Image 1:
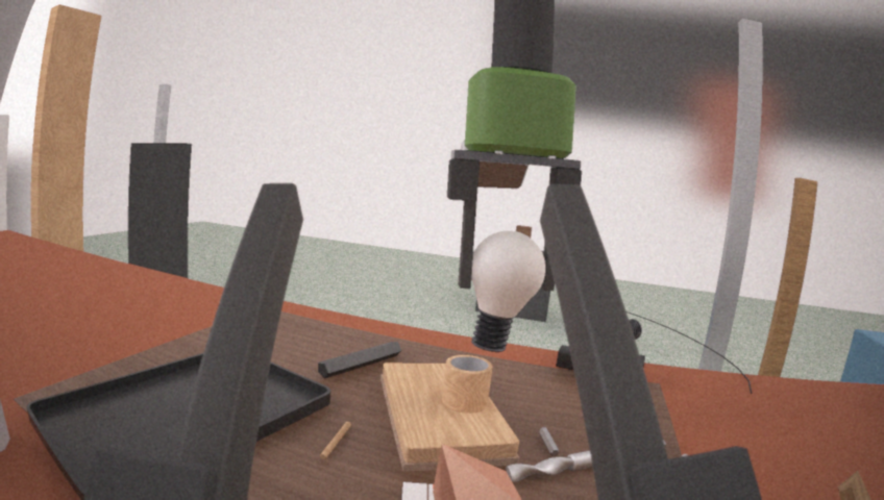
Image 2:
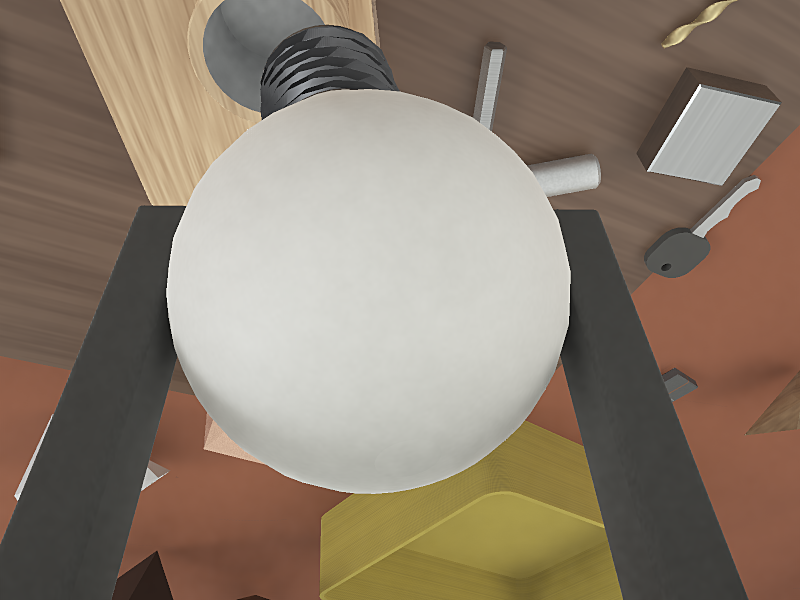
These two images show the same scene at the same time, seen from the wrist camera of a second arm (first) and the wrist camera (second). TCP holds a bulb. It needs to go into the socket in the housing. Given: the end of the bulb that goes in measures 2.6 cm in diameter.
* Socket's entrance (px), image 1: (469, 363)
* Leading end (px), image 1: (488, 345)
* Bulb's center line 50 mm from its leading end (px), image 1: (505, 278)
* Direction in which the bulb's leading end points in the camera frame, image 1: [-0.21, 0.97, 0.13]
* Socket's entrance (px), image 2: (269, 55)
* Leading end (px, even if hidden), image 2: (326, 87)
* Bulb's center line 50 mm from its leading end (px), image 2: (363, 257)
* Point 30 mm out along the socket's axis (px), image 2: (256, 133)
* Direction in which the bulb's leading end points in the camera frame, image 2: [-0.18, -0.70, 0.69]
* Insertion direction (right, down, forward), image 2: [-0.06, -0.72, 0.70]
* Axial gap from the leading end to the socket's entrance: 14.1 mm
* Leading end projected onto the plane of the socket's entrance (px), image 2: (327, 55)
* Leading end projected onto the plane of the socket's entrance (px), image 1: (485, 364)

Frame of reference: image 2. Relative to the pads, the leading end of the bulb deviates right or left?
Left

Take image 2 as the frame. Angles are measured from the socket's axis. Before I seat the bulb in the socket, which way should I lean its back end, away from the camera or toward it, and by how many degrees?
Away from the camera, by 2 degrees.

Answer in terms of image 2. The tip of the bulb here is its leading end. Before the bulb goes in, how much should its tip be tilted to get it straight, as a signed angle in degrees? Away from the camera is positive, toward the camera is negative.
-2°

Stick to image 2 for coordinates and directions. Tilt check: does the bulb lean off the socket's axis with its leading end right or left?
Left

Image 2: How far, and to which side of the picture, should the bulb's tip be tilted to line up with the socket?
7° to the right

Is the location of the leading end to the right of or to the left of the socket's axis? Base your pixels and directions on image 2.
Right

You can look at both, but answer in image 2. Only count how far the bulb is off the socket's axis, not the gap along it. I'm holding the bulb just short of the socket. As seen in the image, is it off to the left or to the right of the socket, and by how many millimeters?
To the right, 11.7 mm

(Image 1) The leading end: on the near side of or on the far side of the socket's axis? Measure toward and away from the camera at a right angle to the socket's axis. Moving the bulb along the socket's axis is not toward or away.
Far side

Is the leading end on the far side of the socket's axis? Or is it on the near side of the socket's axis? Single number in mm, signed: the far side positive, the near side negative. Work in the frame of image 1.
+2.9

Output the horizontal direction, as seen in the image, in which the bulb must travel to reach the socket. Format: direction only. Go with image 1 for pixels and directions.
left

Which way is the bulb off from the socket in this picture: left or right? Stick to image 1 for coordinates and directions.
right
